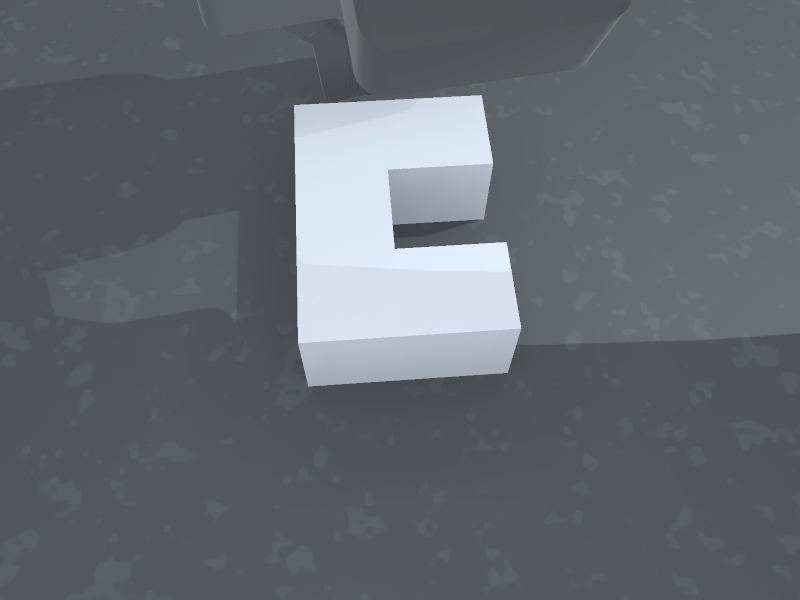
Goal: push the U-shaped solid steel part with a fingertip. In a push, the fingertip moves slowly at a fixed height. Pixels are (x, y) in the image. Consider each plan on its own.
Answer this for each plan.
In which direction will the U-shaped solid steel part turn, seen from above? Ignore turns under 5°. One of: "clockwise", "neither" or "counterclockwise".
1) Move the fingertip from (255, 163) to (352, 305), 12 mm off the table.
counterclockwise
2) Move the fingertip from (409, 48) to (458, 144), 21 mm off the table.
clockwise
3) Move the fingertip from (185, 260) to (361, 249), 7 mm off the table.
neither
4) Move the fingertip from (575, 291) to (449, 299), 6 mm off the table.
clockwise
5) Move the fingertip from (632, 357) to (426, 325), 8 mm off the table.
clockwise
